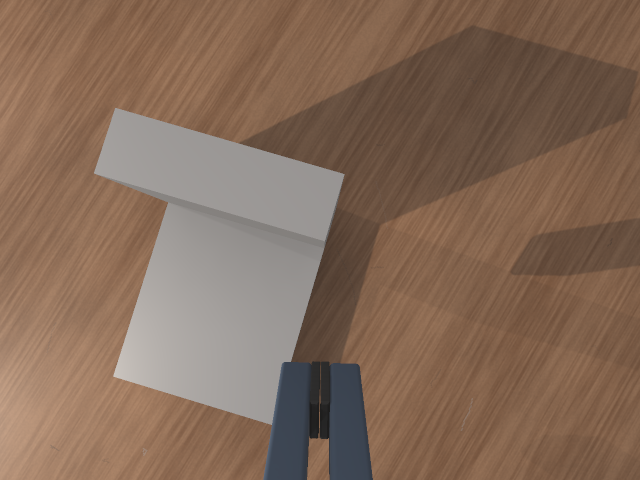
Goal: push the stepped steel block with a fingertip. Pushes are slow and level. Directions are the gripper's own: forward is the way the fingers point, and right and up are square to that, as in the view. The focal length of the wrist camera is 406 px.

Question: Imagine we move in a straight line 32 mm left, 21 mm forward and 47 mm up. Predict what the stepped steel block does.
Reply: It slides, and turns counterclockwise by about 15° (seen from above).

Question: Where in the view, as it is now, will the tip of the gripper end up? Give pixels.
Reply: (198, 172)

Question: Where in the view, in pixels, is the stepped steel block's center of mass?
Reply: (233, 249)

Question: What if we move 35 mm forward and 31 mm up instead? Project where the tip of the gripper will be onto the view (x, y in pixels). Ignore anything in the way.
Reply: (323, 216)

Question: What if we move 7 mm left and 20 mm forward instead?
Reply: (298, 331)
